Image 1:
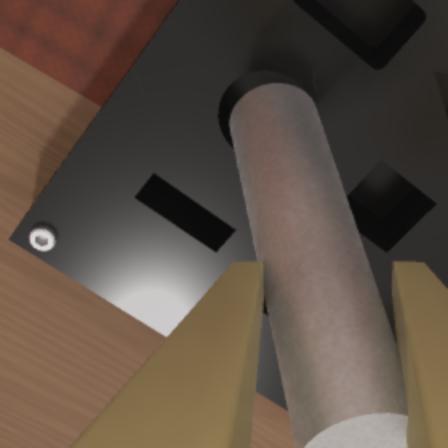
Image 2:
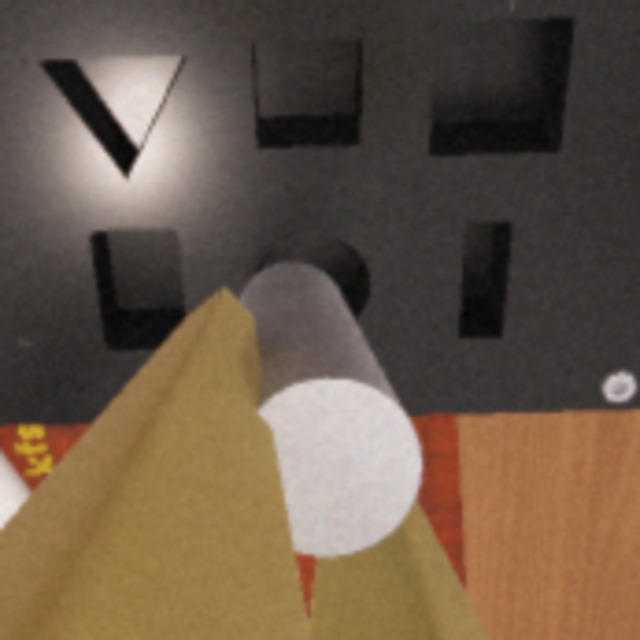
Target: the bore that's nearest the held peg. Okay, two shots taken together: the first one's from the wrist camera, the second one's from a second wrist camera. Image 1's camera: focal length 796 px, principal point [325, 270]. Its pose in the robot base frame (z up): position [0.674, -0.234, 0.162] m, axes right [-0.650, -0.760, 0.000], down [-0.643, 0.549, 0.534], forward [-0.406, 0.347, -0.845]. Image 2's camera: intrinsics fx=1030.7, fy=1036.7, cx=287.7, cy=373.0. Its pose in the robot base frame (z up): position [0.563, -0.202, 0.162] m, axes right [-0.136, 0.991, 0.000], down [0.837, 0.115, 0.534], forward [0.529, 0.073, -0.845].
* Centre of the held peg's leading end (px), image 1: [274, 121]
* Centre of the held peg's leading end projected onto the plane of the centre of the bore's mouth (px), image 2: [290, 288]
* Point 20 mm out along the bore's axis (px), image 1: [259, 160]
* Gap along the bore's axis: 8.7 mm

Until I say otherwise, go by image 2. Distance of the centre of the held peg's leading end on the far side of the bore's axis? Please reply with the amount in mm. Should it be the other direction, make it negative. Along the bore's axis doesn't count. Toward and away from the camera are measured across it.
0.2

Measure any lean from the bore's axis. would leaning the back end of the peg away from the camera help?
yes

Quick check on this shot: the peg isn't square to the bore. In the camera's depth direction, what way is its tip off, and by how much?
Away from the camera, 18°
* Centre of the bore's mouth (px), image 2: [312, 286]

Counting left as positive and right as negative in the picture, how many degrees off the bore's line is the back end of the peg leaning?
-3°

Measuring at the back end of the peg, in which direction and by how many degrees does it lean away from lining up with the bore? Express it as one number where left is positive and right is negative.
-3°
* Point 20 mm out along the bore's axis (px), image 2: [314, 351]
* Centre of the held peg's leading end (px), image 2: [290, 315]
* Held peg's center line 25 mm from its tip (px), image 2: [300, 352]
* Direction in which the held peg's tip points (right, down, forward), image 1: [-0.20, -0.71, 0.67]
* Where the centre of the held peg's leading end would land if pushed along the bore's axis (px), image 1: [276, 104]
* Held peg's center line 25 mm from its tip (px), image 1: [298, 211]
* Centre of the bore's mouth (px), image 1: [266, 117]
